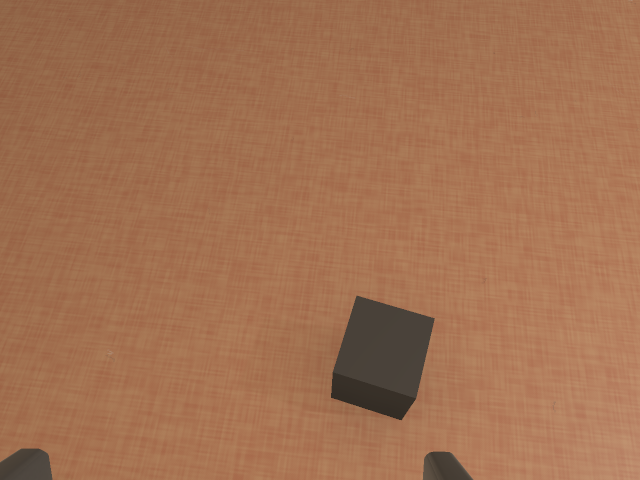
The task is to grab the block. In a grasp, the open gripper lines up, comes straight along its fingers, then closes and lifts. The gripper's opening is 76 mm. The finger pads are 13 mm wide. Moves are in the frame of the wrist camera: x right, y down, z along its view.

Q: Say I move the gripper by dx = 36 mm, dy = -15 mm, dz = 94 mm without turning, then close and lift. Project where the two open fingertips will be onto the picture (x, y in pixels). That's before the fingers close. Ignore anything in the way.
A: (270, 327) and (473, 328)

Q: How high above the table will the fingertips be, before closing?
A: 34 mm

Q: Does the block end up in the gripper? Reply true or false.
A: true

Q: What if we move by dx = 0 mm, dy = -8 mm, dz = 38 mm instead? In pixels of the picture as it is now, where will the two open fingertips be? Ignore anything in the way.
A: (118, 386) and (397, 388)

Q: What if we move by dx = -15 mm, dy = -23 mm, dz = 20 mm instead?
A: (31, 341) and (346, 343)
